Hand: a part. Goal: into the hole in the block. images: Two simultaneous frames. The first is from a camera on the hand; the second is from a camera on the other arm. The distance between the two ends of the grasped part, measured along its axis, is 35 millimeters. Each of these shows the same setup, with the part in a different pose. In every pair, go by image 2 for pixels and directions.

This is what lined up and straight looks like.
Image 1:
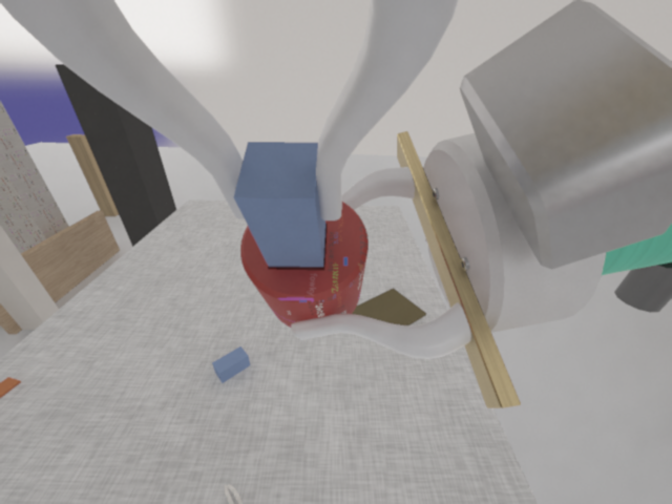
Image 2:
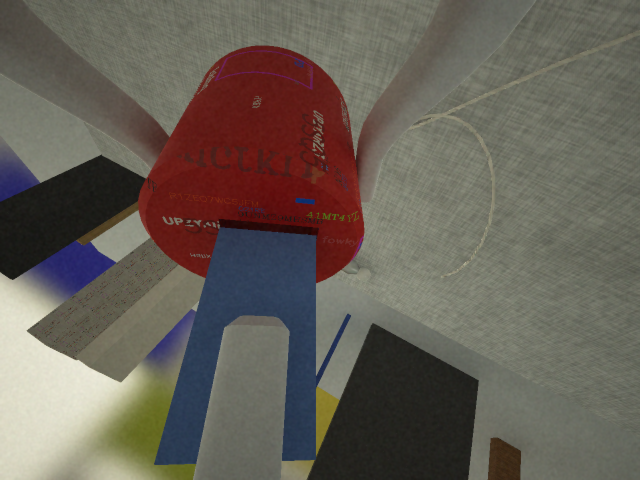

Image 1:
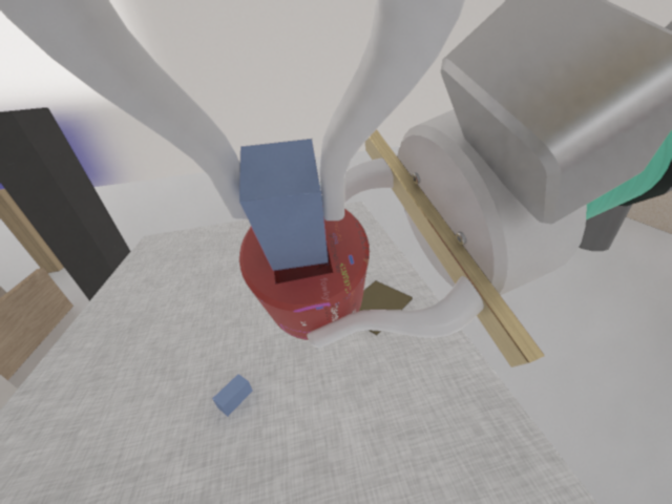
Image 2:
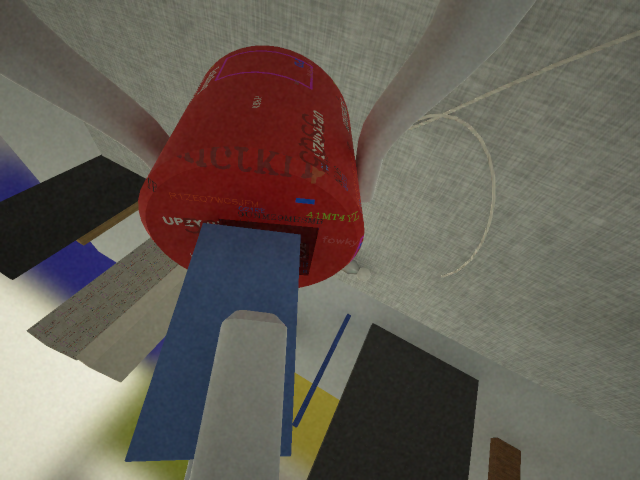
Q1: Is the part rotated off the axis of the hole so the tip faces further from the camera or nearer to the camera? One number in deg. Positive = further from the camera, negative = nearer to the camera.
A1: 0
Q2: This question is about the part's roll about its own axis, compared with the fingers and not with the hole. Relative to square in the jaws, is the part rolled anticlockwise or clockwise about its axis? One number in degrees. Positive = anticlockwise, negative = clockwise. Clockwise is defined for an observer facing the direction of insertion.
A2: 10
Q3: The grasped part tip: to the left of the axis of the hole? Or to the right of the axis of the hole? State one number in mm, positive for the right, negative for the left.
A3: -3.6
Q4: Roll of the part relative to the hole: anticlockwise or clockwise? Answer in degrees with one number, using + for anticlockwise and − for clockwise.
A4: -3
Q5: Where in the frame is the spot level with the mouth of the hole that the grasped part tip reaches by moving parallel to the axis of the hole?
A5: (253, 250)
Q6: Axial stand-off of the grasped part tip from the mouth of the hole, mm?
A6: 1.2 mm
